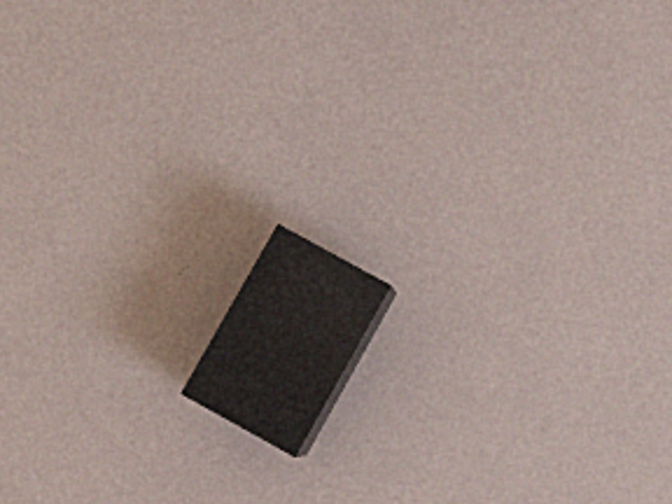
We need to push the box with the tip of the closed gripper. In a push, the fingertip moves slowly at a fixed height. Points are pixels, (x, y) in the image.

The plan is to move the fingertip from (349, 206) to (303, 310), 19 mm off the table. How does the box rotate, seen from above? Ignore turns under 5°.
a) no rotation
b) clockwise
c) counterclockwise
a
